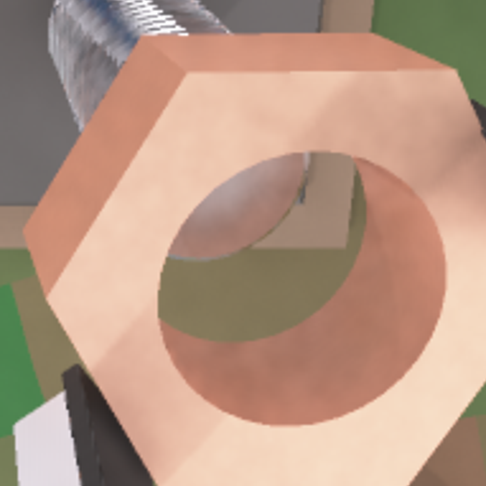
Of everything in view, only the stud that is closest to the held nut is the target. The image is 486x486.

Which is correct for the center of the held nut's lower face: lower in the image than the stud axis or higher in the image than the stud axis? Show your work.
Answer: Leading end at [242, 225], stud at [204, 164]
Gap along the axis ≈ 11.8 mm
Pushed straight on, it lands at [216, 184]
Its miss has a component of 19.9 px down in the image
Scale that way ≈ 10.54 px/mm
Offset = 19.9 / 10.54 = 1.9 mm
So: lower

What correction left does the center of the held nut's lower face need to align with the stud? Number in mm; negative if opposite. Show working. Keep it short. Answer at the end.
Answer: Leading end at [242, 225], stud at [204, 164]
Gap along the axis ≈ 11.8 mm
Pushed straight on, it lands at [216, 184]
Its miss has a component of 12.9 px right
Scale that way ≈ 10.94 px/mm
Offset = 12.9 / 10.94 = 1.2 mm
So: 1.2

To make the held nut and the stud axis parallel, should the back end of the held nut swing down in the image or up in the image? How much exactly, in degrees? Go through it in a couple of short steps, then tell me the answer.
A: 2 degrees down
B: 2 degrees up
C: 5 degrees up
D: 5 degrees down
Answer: Leading end at [242, 225]
10 mm back along its center line: [275, 263]
If it were straight, that would be at [268, 267]
The difference has a component of 4.5 px up in the image
At about 12.27 px/mm, that's 4.5 / 12.27 = 0.4 mm
Its back end leans asin(0.4 / 10) = 2° that way, so its leading end points down in the image
So: A

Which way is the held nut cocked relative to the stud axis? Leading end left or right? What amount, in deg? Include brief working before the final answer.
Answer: Leading end at [242, 225]
10 mm back along its center line: [275, 263]
If it were straight, that would be at [268, 267]
The difference has a component of 6.5 px right
At about 13.03 px/mm, that's 6.5 / 13.03 = 0.5 mm
Its back end leans asin(0.5 / 10) = 3° that way, so its leading end points left
So: left, 3 degrees

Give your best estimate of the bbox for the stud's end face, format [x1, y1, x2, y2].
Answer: [106, 67, 304, 256]

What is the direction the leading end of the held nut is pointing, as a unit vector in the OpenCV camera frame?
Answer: [-0.05, -0.33, 0.94]

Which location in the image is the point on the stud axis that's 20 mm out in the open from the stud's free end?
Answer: [250, 236]

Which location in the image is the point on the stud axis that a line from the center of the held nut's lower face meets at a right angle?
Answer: [229, 204]
